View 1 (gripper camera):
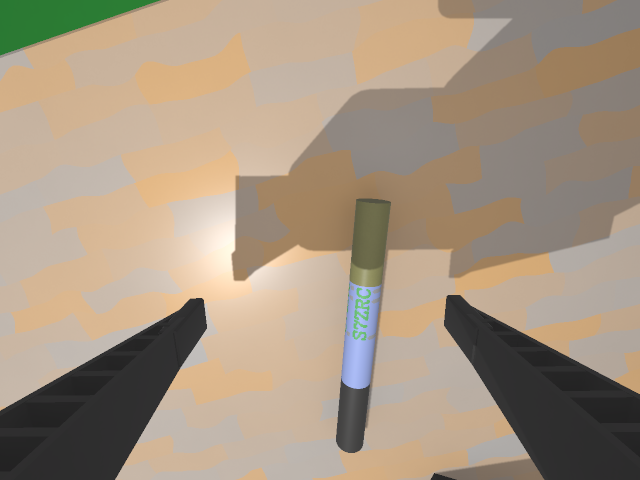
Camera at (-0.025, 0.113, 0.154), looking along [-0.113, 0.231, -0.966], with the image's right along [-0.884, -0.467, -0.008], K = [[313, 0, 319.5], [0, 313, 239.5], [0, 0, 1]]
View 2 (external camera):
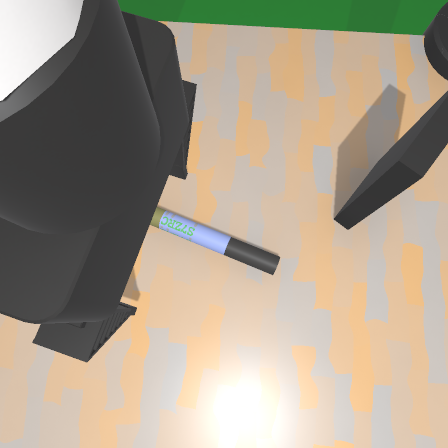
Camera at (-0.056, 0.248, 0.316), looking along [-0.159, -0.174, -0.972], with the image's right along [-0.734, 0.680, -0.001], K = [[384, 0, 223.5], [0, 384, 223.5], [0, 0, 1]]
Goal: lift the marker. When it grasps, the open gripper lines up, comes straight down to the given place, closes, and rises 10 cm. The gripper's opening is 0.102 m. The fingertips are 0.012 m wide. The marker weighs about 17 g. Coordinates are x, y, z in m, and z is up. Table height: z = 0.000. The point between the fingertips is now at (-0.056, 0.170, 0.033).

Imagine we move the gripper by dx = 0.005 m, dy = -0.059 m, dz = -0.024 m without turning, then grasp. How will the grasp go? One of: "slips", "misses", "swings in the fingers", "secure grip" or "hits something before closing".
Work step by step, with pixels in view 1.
Open fingertips: (262, 181) and (486, 177)
Their height above the table: 0.009 m
Way in: clear.
Between the pads: nothing. They close 0.004 m to the side of it.
Answer: misses

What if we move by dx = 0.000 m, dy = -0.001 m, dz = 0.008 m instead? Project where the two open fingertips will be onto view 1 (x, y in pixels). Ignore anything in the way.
(199, 320) and (453, 317)
